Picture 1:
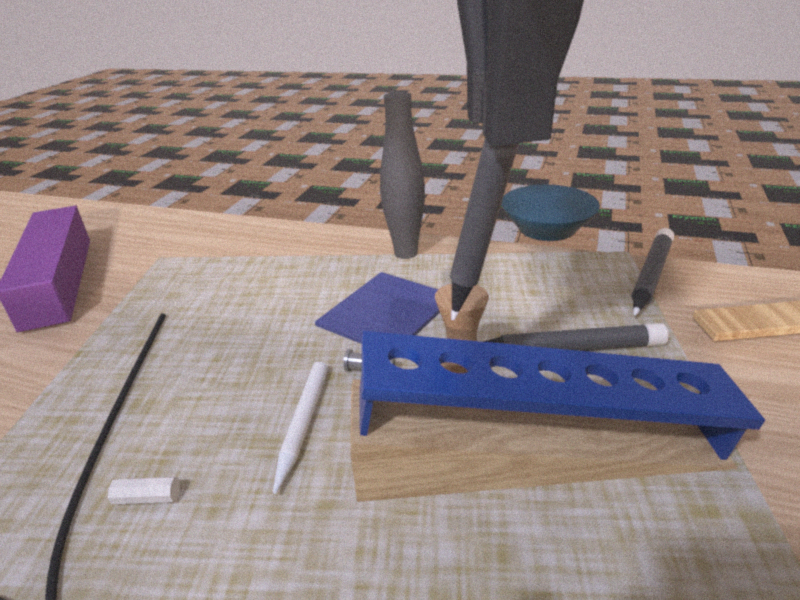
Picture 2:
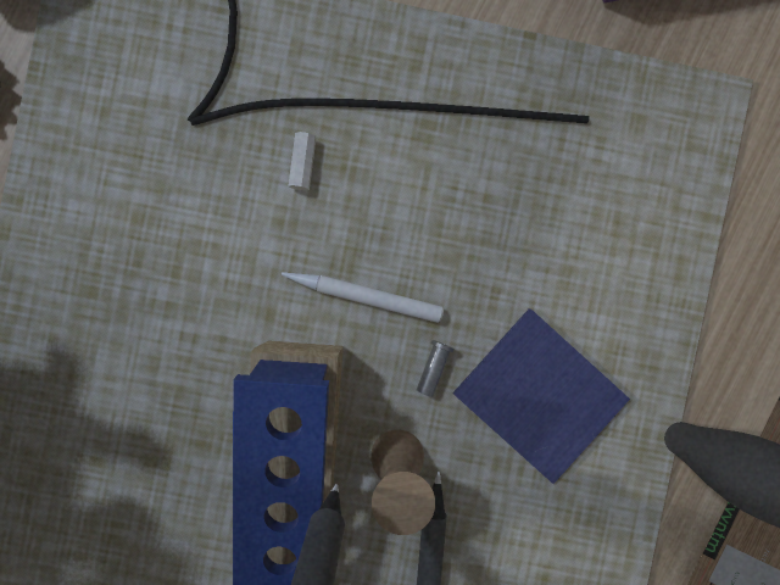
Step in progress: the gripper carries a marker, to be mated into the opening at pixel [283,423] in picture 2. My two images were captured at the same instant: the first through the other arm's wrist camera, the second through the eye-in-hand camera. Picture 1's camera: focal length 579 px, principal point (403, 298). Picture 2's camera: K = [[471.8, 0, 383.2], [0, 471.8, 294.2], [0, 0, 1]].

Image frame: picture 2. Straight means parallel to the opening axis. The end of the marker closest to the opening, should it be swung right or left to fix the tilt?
It should be swung left.

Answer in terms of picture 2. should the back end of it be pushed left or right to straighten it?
right

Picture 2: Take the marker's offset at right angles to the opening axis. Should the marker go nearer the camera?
Yes

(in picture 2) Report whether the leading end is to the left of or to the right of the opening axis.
Right

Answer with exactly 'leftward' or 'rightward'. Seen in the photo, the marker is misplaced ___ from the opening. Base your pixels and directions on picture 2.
rightward
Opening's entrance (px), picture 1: (405, 357)
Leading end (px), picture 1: (452, 319)
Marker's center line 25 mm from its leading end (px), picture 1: (465, 273)
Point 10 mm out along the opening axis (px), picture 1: (409, 338)
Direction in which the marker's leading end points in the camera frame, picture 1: [-0.17, 0.81, 0.56]
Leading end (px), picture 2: (336, 485)
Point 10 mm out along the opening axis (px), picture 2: (278, 436)
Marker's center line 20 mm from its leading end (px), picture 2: (328, 519)
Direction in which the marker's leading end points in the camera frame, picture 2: [0.05, -0.22, 0.97]
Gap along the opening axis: 6.1 mm
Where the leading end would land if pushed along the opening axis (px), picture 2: (337, 476)
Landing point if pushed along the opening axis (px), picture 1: (450, 330)

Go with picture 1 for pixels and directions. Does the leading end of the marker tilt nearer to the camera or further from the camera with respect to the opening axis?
Further

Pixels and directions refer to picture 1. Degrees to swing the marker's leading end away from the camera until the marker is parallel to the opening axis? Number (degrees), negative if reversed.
-2.8
